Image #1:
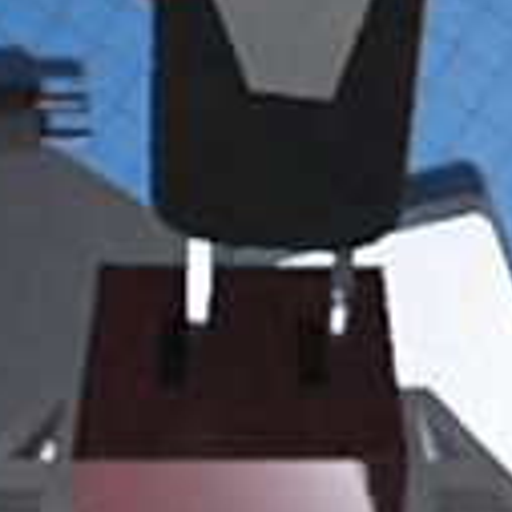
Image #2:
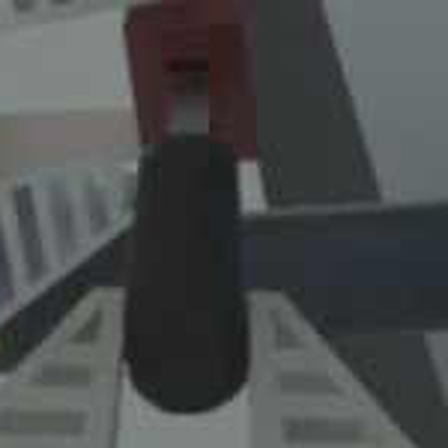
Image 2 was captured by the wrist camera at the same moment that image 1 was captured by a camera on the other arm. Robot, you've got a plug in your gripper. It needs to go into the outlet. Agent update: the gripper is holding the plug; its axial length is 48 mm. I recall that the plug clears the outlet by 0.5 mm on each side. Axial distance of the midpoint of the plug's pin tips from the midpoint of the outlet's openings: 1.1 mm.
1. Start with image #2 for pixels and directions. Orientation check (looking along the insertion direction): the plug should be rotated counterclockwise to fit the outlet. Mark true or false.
True
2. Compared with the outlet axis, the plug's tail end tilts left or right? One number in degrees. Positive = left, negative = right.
-2
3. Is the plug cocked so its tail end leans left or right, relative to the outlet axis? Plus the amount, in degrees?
right, 2°
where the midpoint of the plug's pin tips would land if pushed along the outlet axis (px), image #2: (193, 109)
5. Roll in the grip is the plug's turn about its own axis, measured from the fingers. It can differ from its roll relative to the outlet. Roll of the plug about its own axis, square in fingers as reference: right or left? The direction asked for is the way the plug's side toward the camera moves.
left
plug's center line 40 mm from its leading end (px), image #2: (186, 309)
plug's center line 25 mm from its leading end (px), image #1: (280, 123)
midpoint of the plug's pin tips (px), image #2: (193, 113)
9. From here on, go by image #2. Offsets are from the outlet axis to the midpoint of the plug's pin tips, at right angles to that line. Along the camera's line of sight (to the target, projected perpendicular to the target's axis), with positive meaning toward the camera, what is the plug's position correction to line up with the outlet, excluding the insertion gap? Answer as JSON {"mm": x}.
{"mm": 2.4}
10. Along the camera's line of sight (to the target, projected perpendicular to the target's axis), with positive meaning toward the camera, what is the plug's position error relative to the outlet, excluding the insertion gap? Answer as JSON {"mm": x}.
{"mm": -2.4}
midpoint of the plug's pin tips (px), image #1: (267, 342)
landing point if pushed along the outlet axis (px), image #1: (266, 350)
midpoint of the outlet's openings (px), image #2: (191, 97)
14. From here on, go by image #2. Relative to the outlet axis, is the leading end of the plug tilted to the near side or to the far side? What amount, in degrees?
near side, 1°
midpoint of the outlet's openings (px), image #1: (240, 351)
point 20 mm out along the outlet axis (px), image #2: (185, 176)
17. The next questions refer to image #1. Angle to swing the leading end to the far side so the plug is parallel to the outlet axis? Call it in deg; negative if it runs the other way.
1
